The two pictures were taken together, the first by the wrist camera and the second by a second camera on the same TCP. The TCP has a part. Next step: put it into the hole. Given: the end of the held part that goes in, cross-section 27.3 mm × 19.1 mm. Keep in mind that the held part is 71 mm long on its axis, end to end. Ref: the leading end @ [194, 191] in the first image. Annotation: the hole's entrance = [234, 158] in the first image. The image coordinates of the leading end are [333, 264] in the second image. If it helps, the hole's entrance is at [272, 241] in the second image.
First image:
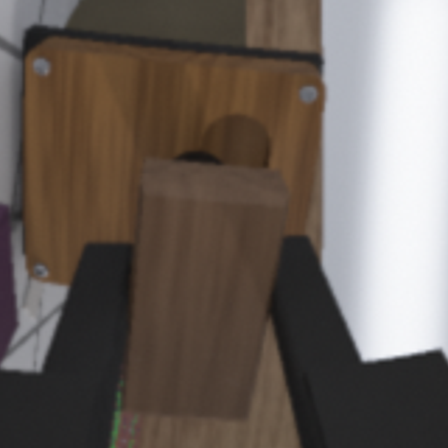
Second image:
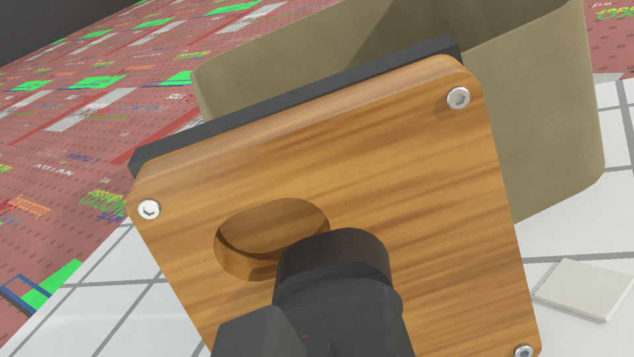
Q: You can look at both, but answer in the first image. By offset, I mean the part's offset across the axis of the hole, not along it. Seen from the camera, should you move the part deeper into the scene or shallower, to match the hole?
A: Shallower

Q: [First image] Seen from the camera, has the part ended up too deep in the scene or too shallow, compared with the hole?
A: Too deep

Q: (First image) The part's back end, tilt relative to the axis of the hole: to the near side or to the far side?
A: near side

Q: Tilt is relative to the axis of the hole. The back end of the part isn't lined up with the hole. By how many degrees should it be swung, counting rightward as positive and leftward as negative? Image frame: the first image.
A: -4°

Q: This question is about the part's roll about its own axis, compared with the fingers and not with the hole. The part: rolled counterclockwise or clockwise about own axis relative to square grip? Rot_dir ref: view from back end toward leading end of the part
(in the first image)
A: clockwise

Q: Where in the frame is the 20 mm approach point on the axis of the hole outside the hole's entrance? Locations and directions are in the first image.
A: [234, 188]

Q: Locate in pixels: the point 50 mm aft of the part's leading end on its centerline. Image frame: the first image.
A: [197, 271]

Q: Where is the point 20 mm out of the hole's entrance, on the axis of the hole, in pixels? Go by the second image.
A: [272, 293]

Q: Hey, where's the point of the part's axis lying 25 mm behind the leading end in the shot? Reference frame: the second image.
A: [331, 332]

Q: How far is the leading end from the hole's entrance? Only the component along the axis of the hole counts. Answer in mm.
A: 1.5 mm

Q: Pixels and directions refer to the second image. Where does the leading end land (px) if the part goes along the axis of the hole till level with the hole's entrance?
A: [332, 260]

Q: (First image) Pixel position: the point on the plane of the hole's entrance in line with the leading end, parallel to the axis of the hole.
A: [194, 188]

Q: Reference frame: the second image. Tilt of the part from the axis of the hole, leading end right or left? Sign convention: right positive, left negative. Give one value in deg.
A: 6

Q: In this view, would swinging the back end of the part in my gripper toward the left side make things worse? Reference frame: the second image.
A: Yes
